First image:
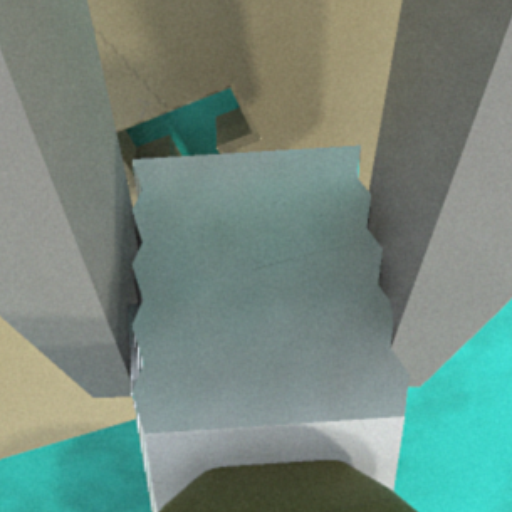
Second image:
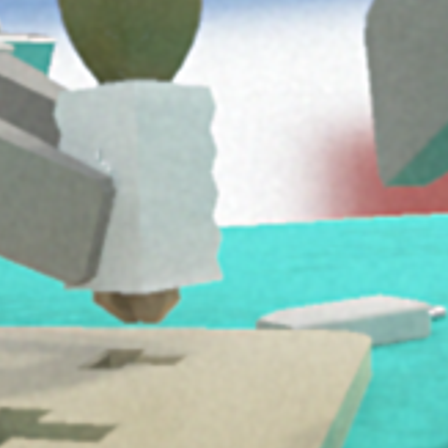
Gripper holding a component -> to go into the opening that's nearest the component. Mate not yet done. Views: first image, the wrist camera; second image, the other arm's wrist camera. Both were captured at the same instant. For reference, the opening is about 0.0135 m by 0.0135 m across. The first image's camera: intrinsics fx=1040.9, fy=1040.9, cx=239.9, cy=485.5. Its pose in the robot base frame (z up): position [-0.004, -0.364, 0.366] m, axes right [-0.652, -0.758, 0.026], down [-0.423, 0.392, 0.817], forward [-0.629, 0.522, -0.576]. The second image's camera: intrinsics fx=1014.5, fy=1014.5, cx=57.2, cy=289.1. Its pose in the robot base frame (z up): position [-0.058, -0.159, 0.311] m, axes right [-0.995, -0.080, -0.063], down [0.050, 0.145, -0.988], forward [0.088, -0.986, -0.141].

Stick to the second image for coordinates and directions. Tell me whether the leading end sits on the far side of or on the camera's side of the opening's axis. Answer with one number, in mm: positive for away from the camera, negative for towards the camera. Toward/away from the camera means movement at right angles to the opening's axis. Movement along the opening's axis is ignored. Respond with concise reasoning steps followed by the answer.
The second image: leading end at (145, 322), opening at (135, 359)
The first image: leading end at (244, 183), opening at (196, 167)
Let g be the gap along the axis, d the offset away from the second image's camera, and s the offset to the right in the second image
s ≈ 1.8 mm
In the second image it looks 5.9 mm out along the axis: 0.98 g + 0.21 d = 5.9
In the first image it looks 4.8 mm across the axis (right is positive): 0.73 d + 0.68 s = 4.8
Solving: g = 5.0 mm, d = 4.9 mm
Answer: +4.9
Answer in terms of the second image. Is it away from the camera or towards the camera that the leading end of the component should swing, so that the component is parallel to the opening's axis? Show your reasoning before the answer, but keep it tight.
If it were straight, the component would be seen about 80° from end-on
It's seen about 82° from end-on
Its back end leans 82 - 80 = 2° away from the camera, so its leading end points towards the camera
Answer: away
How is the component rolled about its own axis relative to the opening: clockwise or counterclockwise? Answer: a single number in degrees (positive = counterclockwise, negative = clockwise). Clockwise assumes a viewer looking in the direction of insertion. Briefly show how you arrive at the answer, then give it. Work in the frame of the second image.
Across its leading end, its midline runs from (133, 322) to (156, 323)
Matched to the opening, that would run from (131, 322) to (159, 323)
So it's rolled about 21° clockwise
Answer: -21
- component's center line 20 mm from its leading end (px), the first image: (258, 326)
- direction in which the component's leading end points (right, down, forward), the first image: [-0.06, -0.81, 0.59]
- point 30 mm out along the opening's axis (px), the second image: (125, 169)
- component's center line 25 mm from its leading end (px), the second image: (138, 168)
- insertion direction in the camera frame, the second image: [0.06, 0.99, 0.14]
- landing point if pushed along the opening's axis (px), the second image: (146, 352)
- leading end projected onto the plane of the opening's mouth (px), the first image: (243, 152)
